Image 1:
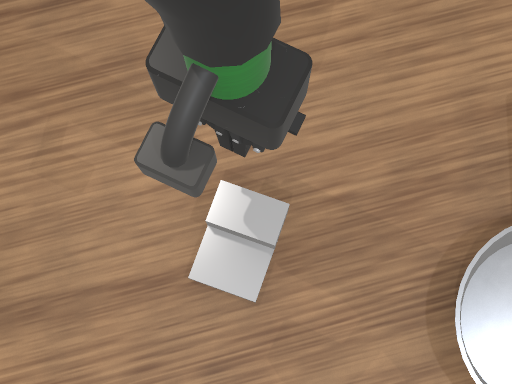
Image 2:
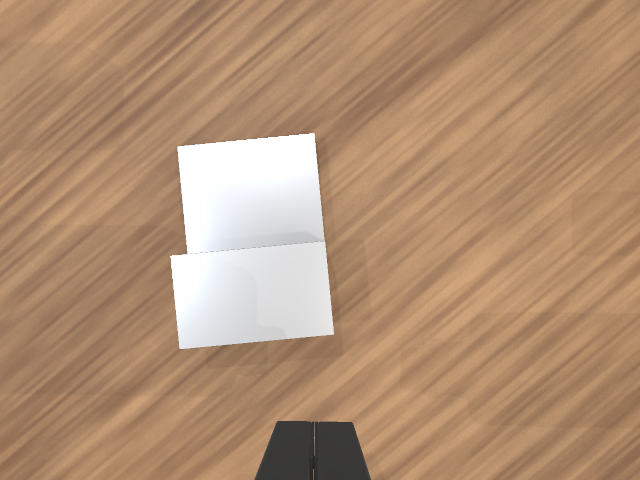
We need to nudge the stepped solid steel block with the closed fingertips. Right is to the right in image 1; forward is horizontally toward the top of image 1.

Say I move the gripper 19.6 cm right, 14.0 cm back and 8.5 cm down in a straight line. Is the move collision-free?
No.
